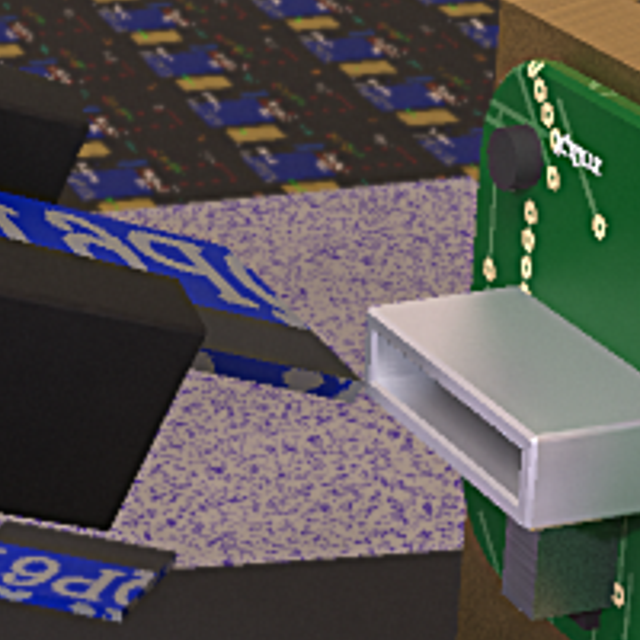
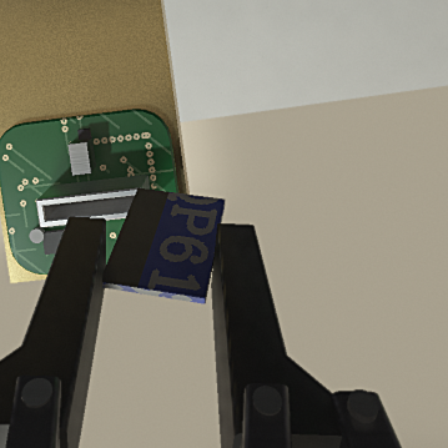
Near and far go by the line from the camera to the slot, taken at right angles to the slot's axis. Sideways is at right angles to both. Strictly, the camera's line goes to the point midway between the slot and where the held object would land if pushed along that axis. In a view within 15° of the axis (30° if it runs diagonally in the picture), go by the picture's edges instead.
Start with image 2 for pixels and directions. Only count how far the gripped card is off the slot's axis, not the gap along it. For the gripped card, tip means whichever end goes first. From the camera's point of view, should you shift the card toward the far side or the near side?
The far side
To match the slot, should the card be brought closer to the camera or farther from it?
Farther
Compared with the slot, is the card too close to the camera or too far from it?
Too close
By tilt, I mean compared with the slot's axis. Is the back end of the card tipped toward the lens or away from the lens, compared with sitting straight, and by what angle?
Away from the lens, 25°
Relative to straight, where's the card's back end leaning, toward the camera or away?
It's leaning away from the camera.
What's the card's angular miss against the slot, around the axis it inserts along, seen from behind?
10 degrees clockwise
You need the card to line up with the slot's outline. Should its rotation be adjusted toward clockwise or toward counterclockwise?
It should be adjusted toward counterclockwise.
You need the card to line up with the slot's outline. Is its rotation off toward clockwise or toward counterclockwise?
It's off toward clockwise.
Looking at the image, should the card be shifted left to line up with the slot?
Yes
